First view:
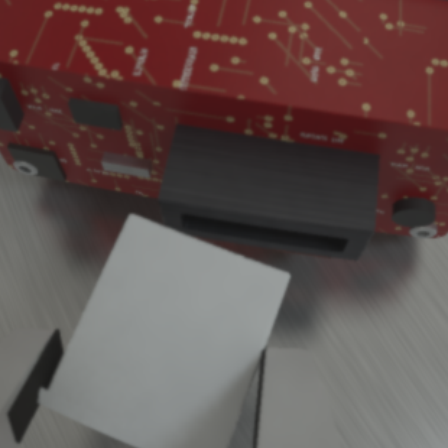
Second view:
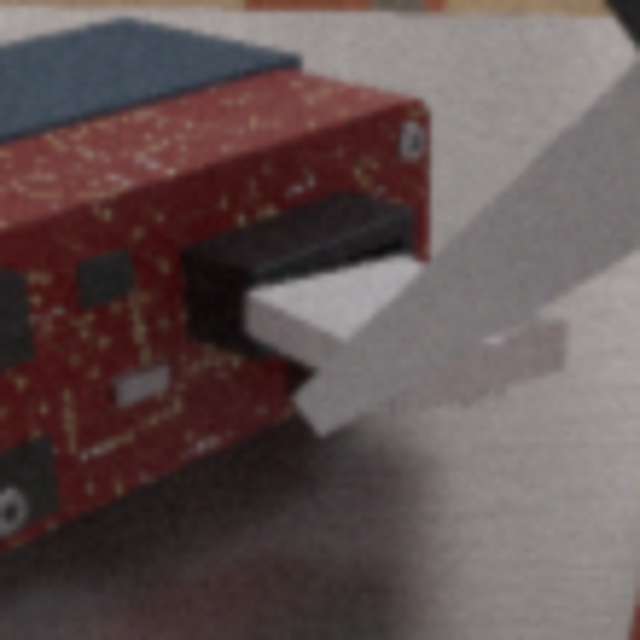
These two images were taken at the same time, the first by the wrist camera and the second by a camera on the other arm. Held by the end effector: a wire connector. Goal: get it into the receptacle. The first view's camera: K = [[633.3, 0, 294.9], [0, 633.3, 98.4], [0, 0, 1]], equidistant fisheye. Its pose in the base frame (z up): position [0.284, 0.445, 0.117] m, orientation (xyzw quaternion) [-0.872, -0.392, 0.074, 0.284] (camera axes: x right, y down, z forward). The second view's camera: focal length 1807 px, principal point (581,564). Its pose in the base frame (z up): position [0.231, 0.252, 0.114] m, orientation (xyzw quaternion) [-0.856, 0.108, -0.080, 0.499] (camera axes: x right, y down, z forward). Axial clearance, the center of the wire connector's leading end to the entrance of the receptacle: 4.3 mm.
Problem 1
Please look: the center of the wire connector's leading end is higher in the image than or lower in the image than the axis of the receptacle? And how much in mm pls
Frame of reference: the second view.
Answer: 1.8 mm lower

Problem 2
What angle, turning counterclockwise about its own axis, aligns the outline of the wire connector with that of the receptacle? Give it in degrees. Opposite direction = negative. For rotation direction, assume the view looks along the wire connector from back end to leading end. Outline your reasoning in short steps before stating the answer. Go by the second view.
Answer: Across its leading end, its midline runs from (328,315) to (328,272)
Matched to the receptacle, that would run from (328,314) to (327,272)
So it's rolled about 2° clockwise
Answer: 2

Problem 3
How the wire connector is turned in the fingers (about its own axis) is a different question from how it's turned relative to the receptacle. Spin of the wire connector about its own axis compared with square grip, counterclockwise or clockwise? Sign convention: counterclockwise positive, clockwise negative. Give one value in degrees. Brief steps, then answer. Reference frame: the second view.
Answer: Across its leading end, its midline runs from (328,315) to (328,272)
Square in the fingers, that would run from (330,314) to (325,273)
So it's rolled about 7° clockwise
Answer: -7

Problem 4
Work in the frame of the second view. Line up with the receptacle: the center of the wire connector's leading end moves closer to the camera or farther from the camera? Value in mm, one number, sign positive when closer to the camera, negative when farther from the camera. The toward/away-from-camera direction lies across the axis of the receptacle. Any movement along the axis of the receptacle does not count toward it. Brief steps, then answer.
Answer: The second view: leading end at (328,294), receptacle at (341,283)
The first view: leading end at (208,249), receptacle at (263,234)
Let g be the gap along the axis, d the offset away from the second view's camera, and s the offset downward in the second view
s ≈ 1.8 mm
In the second view it looks -1.2 mm out along the axis: 0.78 g + 0.63 d = -1.2
In the first view it looks -7.3 mm across the axis (right is positive): 0.89 d - 0.45 s = -7.3
Solving: g = 4.4 mm, d = -7.3 mm
Answer: -7.3

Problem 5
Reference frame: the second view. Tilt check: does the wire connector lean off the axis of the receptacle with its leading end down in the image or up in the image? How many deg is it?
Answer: 6 degrees up

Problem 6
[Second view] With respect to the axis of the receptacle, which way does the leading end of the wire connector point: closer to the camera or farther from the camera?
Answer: farther
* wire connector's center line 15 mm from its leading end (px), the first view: (168,346)
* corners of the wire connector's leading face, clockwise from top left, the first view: (129,211), (291,273), (286,283), (133,225)
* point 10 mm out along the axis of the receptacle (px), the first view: (253,299)
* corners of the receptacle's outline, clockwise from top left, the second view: (274,287), (402,236), (403,279), (276,333)
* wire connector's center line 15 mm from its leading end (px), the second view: (404,330)
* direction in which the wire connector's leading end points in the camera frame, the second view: [-0.69, -0.38, 0.61]
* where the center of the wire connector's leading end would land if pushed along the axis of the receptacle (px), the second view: (302,286)
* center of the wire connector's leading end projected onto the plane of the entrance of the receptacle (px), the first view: (214,222)

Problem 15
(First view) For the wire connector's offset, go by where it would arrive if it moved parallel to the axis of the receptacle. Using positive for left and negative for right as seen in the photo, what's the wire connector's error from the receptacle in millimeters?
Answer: +7.3 mm

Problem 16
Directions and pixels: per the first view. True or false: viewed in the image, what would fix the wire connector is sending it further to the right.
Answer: True
